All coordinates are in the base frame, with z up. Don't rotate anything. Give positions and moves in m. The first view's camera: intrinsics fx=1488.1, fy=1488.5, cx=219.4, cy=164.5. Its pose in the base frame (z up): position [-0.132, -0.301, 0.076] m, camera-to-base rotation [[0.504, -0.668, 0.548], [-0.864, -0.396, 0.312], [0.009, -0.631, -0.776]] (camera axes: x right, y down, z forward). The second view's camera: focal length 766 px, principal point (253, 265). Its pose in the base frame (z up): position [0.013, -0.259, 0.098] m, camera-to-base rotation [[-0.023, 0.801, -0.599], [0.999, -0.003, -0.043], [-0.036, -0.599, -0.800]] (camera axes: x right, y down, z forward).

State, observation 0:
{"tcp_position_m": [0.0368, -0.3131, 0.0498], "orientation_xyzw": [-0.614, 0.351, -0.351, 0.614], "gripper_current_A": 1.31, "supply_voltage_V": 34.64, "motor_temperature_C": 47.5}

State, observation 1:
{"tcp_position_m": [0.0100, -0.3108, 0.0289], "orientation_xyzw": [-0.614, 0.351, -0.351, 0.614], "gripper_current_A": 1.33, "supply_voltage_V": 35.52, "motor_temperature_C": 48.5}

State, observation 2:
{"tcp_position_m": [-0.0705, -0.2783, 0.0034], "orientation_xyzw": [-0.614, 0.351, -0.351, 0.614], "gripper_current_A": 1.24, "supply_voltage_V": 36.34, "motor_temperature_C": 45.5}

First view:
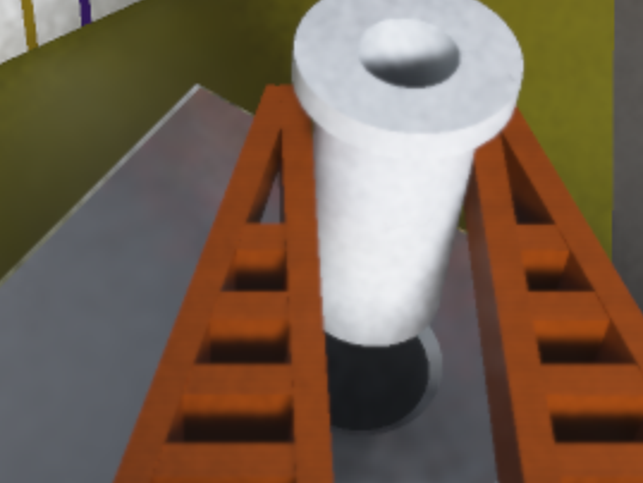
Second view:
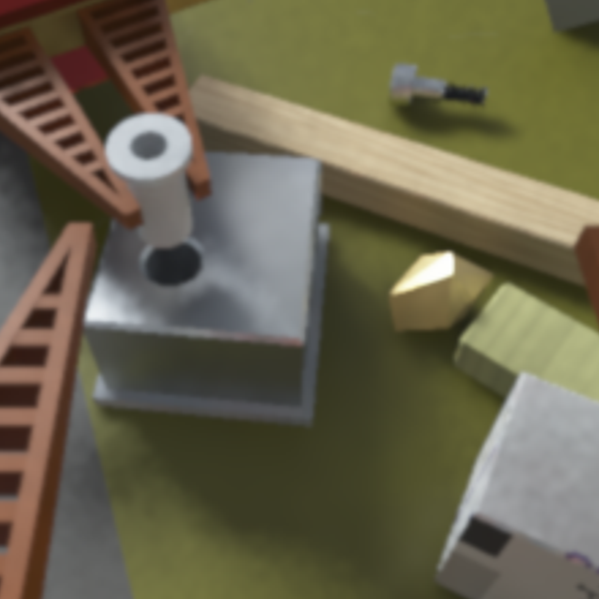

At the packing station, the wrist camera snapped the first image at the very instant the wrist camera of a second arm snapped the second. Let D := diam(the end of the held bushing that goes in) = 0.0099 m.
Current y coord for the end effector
-0.2783 m
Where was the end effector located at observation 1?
[0.0100, -0.3108, 0.0289]
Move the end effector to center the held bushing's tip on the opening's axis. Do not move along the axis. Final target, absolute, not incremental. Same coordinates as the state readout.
[-0.0702, -0.2781, 0.0034]
